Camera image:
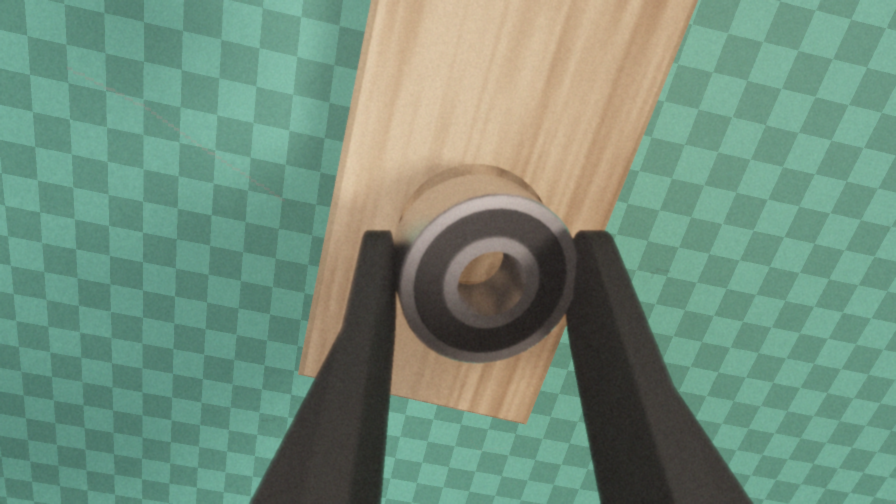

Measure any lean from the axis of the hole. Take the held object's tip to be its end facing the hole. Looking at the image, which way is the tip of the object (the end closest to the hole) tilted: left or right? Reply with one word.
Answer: left
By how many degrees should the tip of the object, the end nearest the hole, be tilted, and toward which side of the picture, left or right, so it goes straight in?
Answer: 12° to the right
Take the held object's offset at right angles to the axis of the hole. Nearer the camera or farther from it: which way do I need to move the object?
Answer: Farther from it.
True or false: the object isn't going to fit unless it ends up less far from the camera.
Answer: False
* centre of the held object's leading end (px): [473, 255]
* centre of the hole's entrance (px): [474, 238]
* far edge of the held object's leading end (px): [481, 326]
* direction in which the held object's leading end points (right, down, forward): [-0.21, -0.37, 0.91]
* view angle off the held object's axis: 27°
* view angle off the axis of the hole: 21°
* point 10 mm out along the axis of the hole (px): [476, 259]
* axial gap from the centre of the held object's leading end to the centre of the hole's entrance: 11 mm
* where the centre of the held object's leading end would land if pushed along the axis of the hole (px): [470, 233]
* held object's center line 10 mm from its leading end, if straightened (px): [475, 280]
